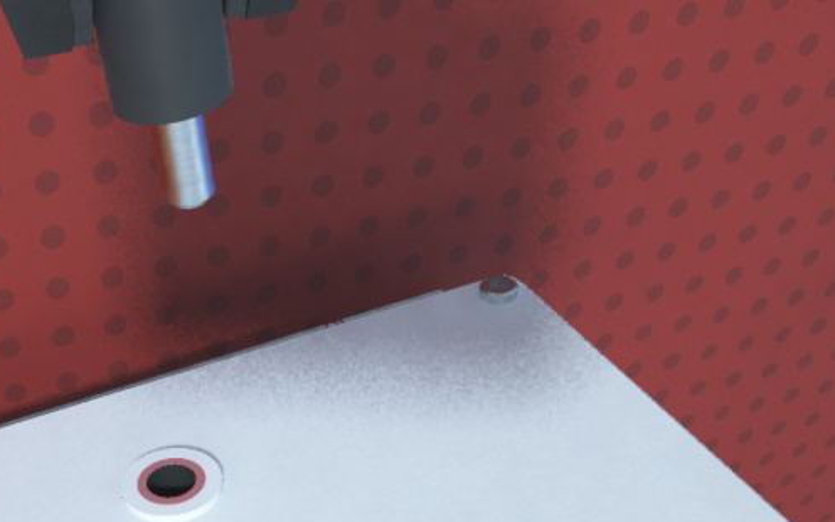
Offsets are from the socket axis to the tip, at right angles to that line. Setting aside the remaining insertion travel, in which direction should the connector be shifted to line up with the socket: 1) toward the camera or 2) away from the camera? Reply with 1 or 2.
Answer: 1

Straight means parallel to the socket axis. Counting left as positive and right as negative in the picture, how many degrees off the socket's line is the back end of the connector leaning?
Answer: 3°

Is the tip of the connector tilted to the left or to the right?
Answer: The tip is tilted to the right.

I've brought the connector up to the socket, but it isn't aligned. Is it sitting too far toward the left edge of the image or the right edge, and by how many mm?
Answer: The right edge, 6.4 mm
